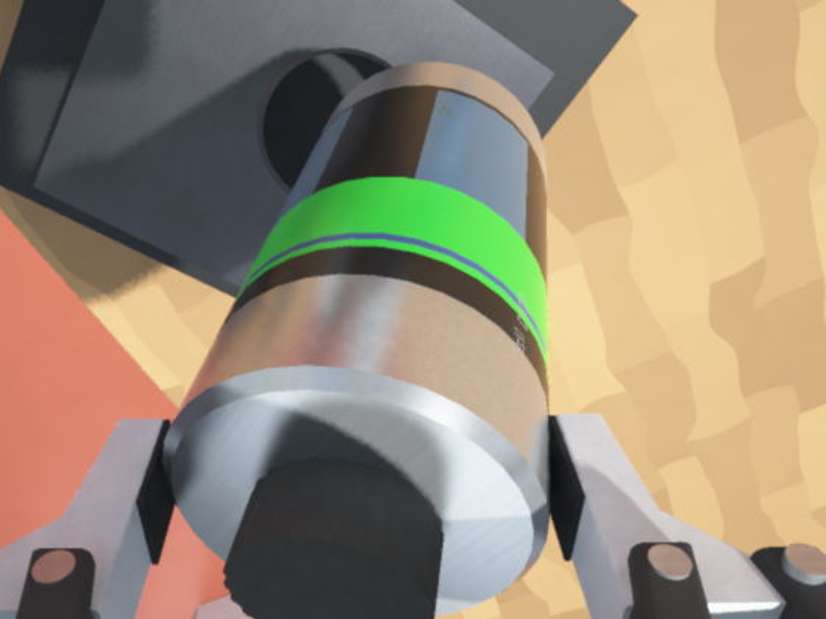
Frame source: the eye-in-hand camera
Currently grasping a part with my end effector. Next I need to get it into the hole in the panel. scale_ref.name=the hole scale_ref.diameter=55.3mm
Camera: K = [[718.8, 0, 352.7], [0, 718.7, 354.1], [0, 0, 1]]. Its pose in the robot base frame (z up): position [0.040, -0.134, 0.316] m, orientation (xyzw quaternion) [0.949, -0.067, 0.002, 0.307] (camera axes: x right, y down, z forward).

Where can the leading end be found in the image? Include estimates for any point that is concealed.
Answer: [429, 172]

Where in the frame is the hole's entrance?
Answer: [340, 135]

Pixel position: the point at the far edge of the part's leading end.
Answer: [444, 259]

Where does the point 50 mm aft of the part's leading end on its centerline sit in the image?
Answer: [400, 296]

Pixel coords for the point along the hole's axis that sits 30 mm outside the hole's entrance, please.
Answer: [342, 166]

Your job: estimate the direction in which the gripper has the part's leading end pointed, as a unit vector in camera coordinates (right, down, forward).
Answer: [0.19, -0.65, 0.73]

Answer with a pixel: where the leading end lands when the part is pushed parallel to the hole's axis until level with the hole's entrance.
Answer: [395, 73]

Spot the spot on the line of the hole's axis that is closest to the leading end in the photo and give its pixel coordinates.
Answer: [350, 252]

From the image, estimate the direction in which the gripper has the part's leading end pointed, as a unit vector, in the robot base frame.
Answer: [0.25, 0.07, -0.97]

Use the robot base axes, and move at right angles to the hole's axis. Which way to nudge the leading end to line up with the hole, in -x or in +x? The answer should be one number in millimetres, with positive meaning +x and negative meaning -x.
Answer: -21.6

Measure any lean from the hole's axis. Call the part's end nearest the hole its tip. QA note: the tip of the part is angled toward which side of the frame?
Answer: Right

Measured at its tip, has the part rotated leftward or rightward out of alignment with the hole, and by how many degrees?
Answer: Rightward, 14.6°

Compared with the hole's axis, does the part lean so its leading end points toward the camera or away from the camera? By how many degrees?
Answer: toward, 3.1°

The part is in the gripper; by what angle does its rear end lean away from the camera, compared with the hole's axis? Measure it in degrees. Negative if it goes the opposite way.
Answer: 3.1

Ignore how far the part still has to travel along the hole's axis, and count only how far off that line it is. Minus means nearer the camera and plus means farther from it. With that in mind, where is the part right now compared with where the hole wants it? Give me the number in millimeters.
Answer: -16.4 mm

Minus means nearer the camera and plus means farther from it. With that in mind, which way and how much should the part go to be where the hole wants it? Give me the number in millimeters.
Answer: +16.4 mm
